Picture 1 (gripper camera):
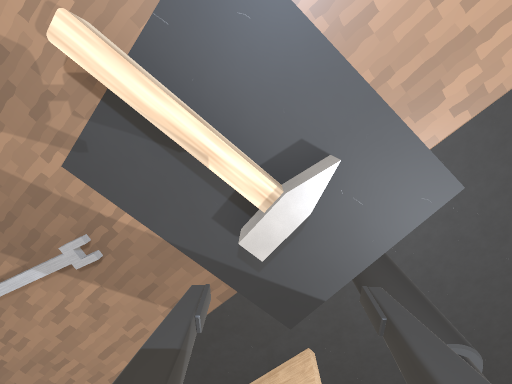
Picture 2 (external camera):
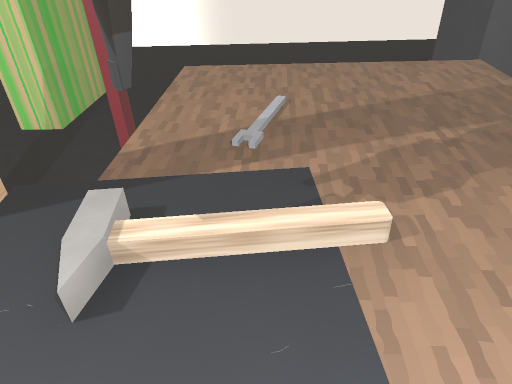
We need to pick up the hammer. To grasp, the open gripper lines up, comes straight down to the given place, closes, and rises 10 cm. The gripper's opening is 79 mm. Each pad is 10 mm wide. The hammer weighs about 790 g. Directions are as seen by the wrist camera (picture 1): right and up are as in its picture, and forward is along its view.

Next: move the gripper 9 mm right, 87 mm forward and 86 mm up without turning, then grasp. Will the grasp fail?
Yes

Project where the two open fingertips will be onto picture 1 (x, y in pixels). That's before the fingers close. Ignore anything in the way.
(239, 156) and (326, 155)

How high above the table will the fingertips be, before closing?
16 mm
